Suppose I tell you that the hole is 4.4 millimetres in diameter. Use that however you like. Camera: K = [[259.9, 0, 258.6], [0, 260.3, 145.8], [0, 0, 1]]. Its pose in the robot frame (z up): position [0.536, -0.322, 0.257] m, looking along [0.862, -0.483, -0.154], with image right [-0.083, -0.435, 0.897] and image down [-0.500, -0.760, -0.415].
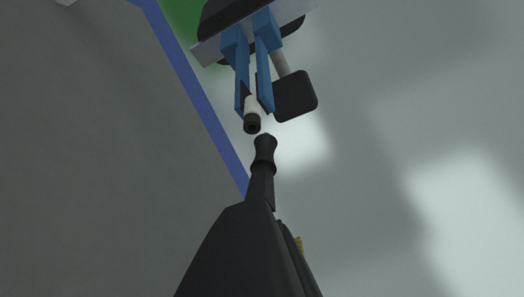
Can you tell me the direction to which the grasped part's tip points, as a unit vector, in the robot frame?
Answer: [0.98, 0.07, 0.21]
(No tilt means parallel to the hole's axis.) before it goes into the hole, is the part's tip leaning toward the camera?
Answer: no
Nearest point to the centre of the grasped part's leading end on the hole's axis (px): x=251, y=140
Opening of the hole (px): x=252, y=128
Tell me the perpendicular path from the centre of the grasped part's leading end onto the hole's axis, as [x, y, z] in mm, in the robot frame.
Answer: [1.3, 0.2, -7.4]
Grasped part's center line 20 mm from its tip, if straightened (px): x=267, y=168
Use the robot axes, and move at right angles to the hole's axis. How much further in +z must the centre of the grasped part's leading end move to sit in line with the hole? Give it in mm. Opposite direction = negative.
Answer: -7.4
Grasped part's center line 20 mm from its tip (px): x=263, y=165
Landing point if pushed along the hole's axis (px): x=265, y=123
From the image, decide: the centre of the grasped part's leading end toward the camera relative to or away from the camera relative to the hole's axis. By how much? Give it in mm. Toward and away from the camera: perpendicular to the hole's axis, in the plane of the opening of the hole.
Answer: 3.1 mm toward
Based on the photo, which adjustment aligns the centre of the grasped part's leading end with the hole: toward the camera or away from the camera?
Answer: Away
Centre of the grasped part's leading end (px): x=266, y=135
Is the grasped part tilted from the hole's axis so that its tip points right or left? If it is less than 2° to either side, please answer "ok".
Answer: Right
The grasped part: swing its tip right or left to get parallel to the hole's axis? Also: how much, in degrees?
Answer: 4.5° left
